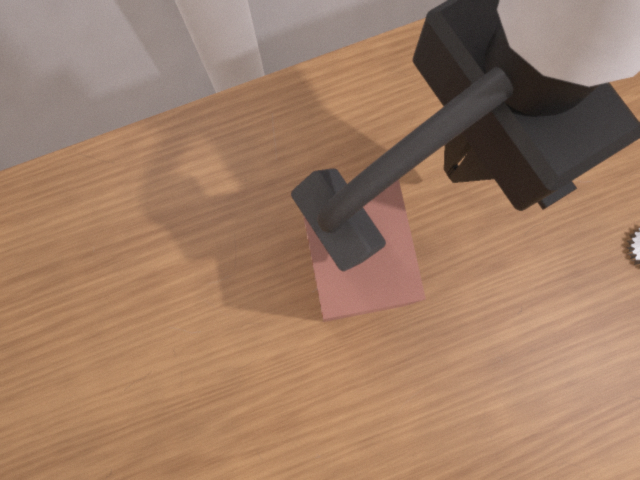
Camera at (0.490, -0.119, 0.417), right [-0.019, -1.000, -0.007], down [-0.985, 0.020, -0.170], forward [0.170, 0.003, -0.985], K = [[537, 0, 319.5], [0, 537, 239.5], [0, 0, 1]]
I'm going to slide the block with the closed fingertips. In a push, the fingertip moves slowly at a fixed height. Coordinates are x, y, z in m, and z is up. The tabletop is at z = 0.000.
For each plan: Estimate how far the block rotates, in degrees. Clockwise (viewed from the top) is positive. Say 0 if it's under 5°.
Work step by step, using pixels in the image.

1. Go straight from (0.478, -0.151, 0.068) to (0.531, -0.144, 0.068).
Center of mass: (357, 256)
Path: (374, 351) to (360, 269)
Looking along the push, its line passes 0.001 m left of the center of mass.
That leaves almost no lever to turn it.
Answer: 0
